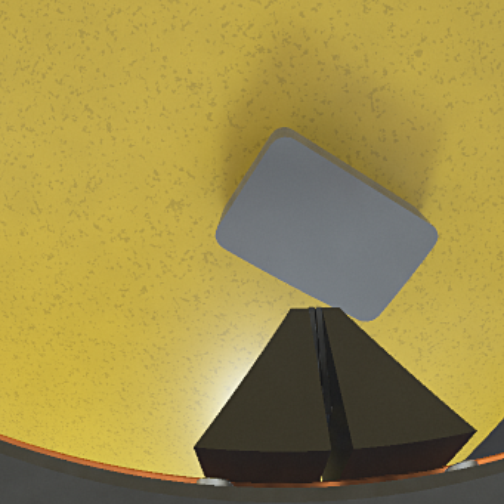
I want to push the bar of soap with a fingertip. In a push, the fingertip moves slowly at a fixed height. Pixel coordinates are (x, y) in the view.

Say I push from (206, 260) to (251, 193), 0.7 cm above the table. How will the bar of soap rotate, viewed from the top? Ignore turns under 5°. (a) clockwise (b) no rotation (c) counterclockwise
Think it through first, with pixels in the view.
In the view, it goes mostly up.
The center of mass is at (327, 227). Projected to the push's height, it's at (325, 223).
The push's line passes left of the center of mass.
Pushing up, left of the center of mass, turns it clockwise.
Answer: a
